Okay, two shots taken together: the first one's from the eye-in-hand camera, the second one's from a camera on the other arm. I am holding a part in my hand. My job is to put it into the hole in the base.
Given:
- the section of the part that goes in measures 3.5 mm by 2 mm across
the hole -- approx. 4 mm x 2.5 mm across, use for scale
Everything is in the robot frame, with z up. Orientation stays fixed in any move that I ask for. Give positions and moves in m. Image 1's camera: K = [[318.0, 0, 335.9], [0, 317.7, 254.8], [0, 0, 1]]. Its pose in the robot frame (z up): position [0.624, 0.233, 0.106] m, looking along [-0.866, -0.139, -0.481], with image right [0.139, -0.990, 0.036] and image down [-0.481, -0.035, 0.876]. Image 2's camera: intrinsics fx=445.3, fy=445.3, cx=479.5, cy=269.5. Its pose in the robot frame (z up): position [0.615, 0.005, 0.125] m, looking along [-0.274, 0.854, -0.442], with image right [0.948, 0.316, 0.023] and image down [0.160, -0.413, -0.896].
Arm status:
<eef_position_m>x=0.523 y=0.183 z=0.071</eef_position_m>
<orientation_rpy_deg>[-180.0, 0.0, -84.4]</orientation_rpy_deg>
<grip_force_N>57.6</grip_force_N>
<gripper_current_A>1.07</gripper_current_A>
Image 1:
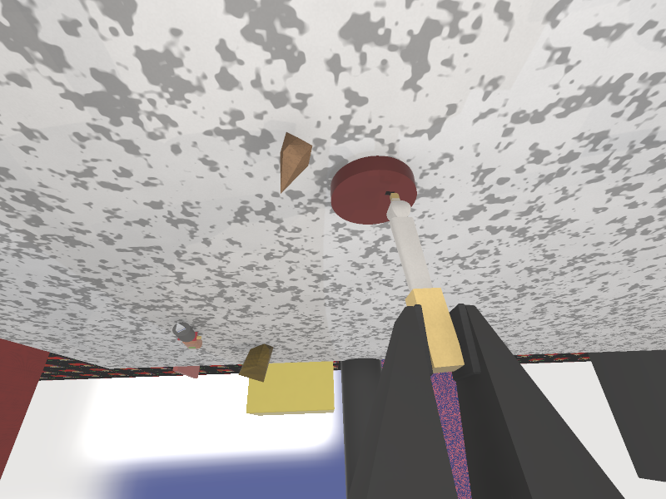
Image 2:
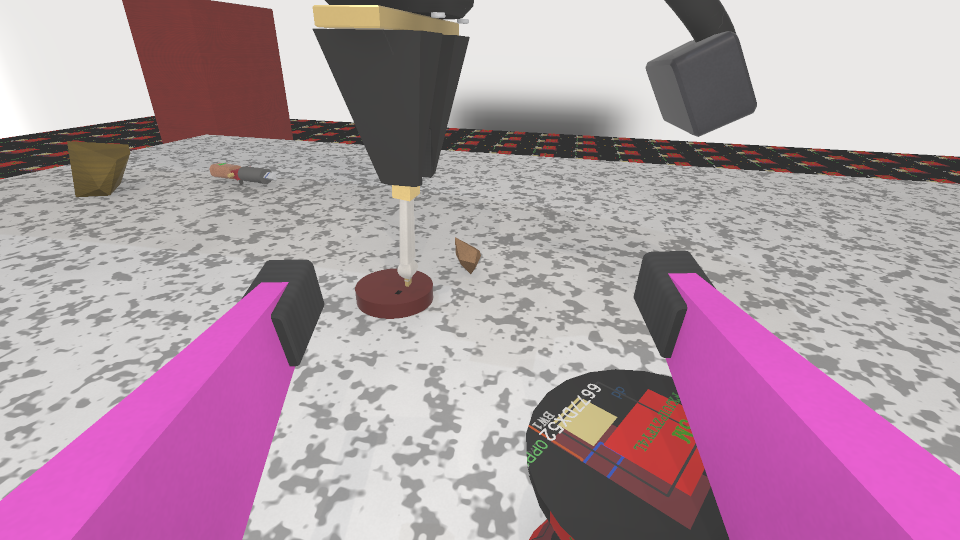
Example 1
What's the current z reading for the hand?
0.071 m

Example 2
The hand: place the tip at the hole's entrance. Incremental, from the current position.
x=-0.006 y=0.000 z=-0.005
